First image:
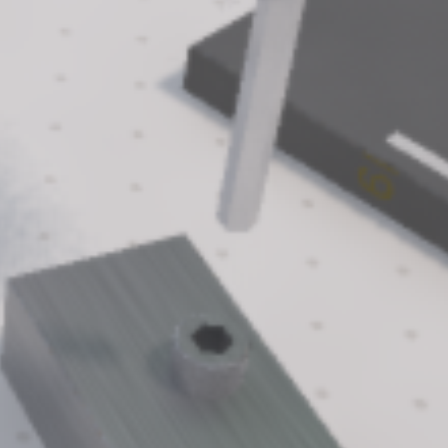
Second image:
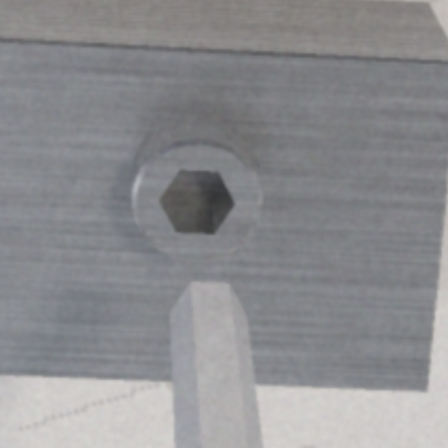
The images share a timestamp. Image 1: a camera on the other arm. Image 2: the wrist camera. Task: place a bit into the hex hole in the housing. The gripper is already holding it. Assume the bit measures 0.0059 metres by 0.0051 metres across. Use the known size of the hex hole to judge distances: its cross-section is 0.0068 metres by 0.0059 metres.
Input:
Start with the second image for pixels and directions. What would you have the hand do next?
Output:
It's lined up and straight, so slide it straight in.
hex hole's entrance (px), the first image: [212, 339]
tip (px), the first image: [236, 221]
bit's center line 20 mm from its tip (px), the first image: [258, 108]
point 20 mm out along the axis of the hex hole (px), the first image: [231, 241]
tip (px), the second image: [208, 311]
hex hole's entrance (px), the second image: [197, 202]
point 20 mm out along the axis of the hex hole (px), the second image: [204, 291]
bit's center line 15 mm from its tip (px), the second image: [215, 398]
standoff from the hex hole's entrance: 23.8 mm
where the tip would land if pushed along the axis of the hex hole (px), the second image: [199, 202]
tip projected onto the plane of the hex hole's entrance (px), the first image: [212, 339]
